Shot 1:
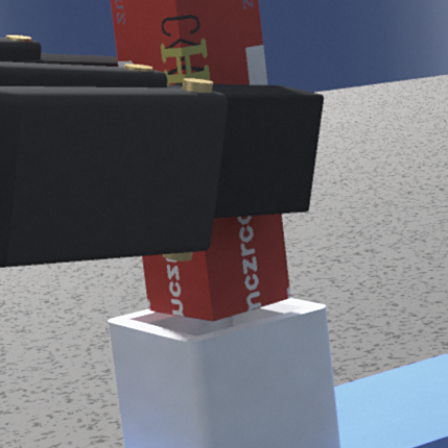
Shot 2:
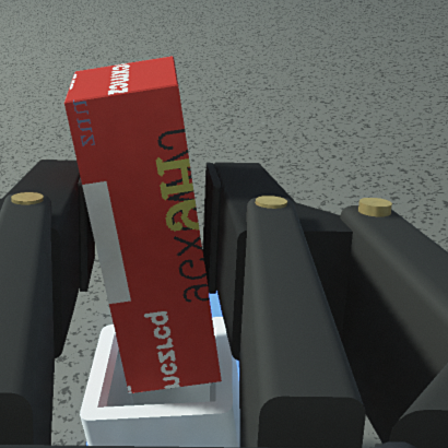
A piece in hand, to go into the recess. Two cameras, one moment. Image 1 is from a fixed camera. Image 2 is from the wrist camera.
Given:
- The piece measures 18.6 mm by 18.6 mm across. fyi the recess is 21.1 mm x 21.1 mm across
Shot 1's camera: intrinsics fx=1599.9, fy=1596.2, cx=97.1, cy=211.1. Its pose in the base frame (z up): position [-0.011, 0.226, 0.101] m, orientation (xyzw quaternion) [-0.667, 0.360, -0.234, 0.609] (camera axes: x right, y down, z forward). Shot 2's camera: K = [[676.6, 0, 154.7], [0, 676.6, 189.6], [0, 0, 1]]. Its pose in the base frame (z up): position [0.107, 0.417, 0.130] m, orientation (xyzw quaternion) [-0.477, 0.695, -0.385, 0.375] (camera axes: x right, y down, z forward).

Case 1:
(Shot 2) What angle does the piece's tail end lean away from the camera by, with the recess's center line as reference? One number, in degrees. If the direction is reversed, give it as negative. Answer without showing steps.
0
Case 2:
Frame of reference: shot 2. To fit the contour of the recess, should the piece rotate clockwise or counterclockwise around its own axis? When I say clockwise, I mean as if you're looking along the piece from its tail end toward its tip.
Clockwise
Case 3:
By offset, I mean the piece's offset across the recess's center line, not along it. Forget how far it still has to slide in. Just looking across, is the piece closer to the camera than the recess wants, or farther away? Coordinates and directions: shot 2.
closer
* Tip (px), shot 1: (219, 305)
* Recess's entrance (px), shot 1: (214, 313)
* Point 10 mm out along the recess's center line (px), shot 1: (208, 260)
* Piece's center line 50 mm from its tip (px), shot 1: (187, 33)
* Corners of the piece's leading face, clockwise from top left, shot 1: (148, 311), (225, 289), (291, 298), (213, 322)
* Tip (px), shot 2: (173, 358)
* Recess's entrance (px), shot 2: (160, 364)
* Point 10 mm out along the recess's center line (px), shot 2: (153, 326)
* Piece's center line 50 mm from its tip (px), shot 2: (133, 137)
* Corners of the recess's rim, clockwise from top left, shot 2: (119, 336), (210, 330), (208, 396), (104, 402)
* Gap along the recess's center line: 2.1 mm
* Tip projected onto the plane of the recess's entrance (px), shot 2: (174, 366)
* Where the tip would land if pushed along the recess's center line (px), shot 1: (220, 316)
